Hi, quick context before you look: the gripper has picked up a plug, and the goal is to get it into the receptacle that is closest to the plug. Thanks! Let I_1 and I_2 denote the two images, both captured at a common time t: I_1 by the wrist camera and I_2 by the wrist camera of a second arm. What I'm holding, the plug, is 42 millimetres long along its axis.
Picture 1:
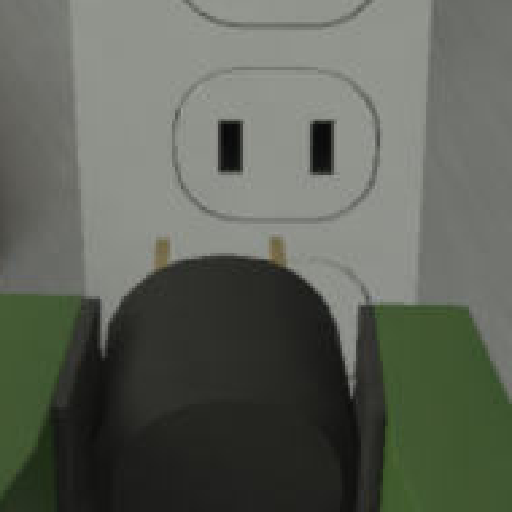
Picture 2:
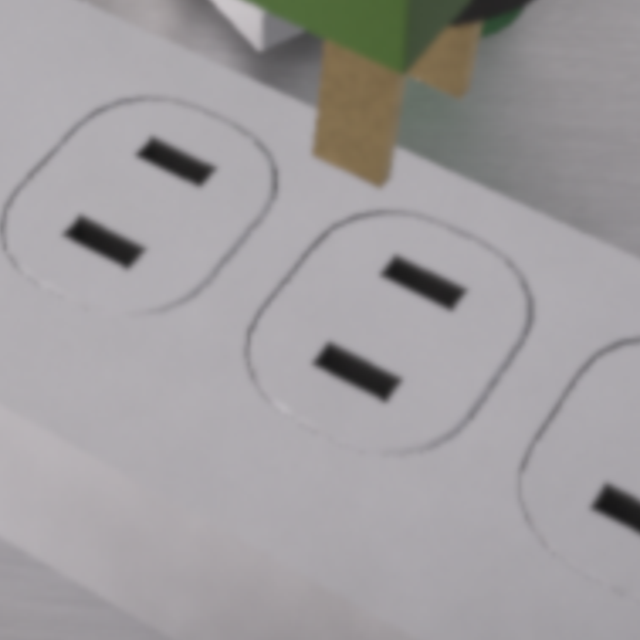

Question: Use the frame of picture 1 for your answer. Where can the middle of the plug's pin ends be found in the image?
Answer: (219,261)
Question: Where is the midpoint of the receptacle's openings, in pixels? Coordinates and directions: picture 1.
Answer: (276,147)
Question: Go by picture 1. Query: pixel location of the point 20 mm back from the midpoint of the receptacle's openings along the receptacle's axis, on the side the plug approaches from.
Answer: (275,207)
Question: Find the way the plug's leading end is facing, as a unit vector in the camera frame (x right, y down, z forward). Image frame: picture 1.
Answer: [-0.07, -0.36, 0.93]
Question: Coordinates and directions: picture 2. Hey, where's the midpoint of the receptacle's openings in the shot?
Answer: (390,326)
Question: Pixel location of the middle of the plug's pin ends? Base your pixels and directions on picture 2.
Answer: (391,125)
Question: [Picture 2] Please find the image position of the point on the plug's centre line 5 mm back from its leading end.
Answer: (398,78)
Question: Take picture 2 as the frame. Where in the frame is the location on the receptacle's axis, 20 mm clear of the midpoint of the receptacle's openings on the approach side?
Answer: (408,186)
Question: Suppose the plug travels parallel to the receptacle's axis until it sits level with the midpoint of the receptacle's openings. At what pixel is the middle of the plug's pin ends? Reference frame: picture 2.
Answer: (363,373)
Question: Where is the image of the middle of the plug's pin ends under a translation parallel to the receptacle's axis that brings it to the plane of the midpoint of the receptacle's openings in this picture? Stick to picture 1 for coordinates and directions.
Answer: (231,151)
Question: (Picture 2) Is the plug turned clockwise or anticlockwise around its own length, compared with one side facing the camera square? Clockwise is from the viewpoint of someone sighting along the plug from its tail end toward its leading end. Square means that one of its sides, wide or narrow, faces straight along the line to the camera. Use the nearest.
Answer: clockwise
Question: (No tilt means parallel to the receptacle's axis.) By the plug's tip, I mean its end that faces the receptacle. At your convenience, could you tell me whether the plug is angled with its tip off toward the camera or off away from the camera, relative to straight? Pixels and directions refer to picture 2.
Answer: Toward
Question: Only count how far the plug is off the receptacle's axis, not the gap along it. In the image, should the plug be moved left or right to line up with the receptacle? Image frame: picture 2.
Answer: Right
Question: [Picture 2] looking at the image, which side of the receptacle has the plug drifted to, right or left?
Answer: left
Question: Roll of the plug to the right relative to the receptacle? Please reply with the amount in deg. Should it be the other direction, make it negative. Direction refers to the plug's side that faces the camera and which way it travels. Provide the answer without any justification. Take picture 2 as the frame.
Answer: -1
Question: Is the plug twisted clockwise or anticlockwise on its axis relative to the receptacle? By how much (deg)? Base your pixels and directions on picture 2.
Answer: 1° clockwise
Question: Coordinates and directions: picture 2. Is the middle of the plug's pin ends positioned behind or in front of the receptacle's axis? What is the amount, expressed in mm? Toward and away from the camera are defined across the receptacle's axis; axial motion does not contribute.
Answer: 5.9 mm in front
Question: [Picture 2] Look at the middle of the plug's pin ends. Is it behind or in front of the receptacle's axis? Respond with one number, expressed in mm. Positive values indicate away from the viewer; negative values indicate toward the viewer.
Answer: -5.9
